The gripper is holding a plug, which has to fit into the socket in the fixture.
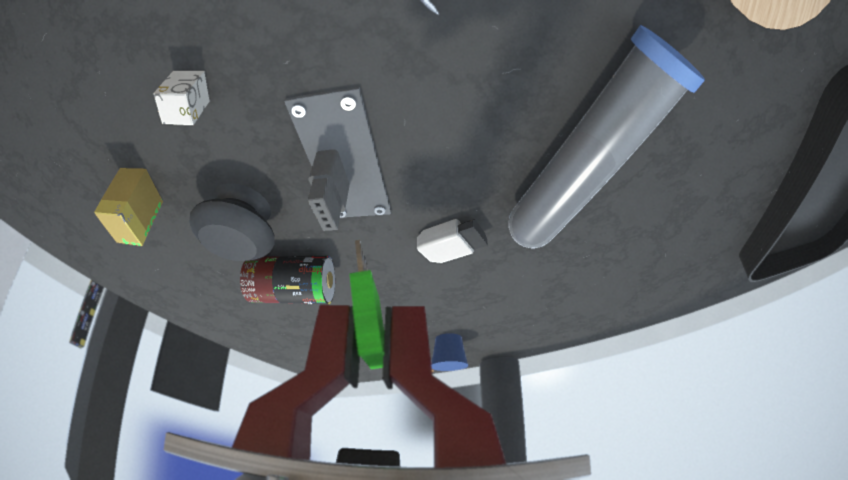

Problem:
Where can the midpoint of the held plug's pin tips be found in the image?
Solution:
(361, 253)
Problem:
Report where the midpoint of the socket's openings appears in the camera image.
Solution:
(323, 215)
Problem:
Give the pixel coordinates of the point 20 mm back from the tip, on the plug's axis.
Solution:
(368, 311)
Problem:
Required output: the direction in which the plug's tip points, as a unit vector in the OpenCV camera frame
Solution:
[-0.18, -0.85, 0.49]
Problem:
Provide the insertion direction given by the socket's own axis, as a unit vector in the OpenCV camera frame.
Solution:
[0.00, -0.82, 0.57]
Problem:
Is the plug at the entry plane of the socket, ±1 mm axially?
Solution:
no
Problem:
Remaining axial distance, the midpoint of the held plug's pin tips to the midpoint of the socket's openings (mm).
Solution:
37.4 mm
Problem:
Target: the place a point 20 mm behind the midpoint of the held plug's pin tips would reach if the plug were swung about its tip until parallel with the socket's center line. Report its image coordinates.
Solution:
(355, 310)
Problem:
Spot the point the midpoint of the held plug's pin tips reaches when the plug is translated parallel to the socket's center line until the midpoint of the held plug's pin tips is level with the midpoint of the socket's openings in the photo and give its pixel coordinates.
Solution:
(371, 170)
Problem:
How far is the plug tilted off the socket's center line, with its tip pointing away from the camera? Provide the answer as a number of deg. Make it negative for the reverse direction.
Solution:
-2
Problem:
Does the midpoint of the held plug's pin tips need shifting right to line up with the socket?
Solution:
no
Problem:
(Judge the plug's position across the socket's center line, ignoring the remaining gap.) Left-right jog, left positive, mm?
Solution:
16.6 mm
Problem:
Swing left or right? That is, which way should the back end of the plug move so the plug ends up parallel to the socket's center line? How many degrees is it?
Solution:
12° left
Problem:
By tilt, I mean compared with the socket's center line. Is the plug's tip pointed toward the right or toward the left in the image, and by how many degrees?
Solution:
Toward the left, 12°
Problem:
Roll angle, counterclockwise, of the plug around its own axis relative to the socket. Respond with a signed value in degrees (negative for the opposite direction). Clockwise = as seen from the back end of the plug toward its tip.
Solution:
-5
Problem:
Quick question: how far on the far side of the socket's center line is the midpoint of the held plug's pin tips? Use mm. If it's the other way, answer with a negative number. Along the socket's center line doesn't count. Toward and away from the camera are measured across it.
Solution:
-33.6
